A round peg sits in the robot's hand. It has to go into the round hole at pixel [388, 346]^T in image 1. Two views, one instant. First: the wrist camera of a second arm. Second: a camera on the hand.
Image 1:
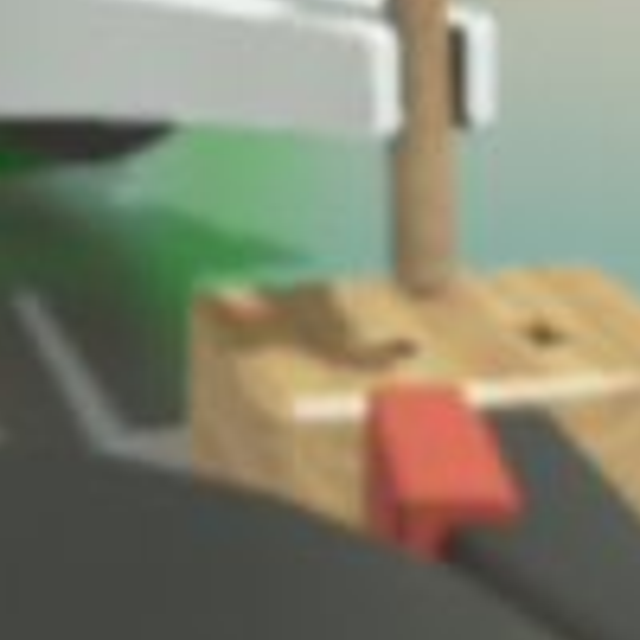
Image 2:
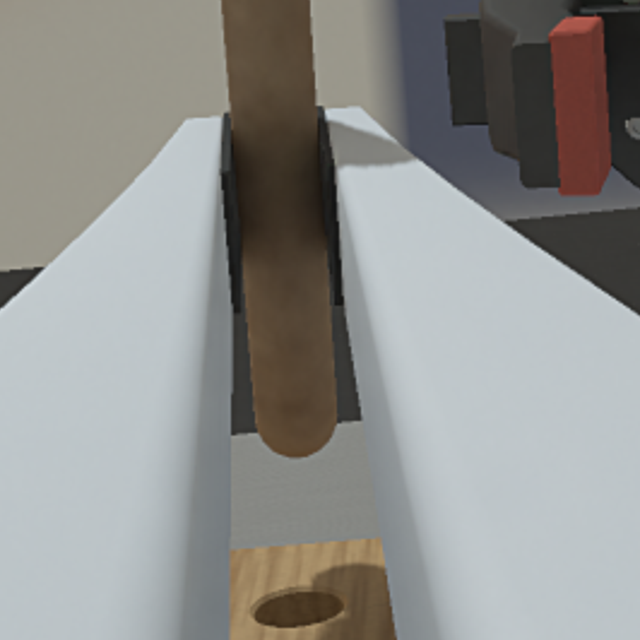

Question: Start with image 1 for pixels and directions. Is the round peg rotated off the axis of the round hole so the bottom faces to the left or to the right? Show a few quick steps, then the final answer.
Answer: Bottom at (422, 299)
30 mm back along its center line: (415, 33)
If it were straight, that would be at (435, 38)
The difference has a component of 19.6 px to the left
At about 9.25 px/mm, that's 19.6 / 9.25 = 2.1 mm
Its top leans asin(2.1 / 30) = 4° that way, so its bottom points to the right
So: right

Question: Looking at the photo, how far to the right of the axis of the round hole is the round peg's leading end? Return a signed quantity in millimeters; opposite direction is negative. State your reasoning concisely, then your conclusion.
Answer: Bottom at (422, 299), round hole at (388, 346)
Gap along the axis ≈ 9.8 mm
Pushed straight in, it lands at (418, 380)
Its miss has a component of 31.5 px to the right
Scale that way ≈ 8.57 px/mm
Offset = 31.5 / 8.57 = 3.7 mm
So: 3.7

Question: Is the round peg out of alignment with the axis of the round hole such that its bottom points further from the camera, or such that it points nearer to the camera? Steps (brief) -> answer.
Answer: If it were straight, the round peg would be seen about 70° from end-on
It's seen about 77° from end-on
Its top leans 77 - 70 = 7° further from the camera, so its bottom points nearer to the camera
So: nearer

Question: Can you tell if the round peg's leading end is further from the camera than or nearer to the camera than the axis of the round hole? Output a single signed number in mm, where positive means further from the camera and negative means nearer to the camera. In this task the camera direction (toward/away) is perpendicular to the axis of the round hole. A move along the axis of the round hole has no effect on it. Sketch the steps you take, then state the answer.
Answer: Image 1: bottom at (422, 299), round hole at (388, 346)
Image 2: bottom at (299, 453), round hole at (298, 606)
Let g be the gap along the axis, d the offset away from image 1's camera, and s the offset to the right in image 1
s ≈ 3.7 mm
In image 1 it looks 5.5 mm out along the axis: 0.93 g + 0.36 d = 5.5
In image 2 it looks 13.3 mm out along the axis: 0.92 g - 0.36 d + 0.18 s = 13.3
Solving: g = 9.8 mm, d = -10.0 mm
So: -10.0
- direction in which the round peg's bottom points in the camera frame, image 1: [0.05, 0.98, 0.20]
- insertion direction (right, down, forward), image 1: [-0.01, 0.95, 0.32]
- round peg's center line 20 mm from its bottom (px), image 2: (283, 244)
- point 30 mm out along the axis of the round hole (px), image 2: (266, 261)
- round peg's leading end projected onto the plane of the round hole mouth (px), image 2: (308, 555)
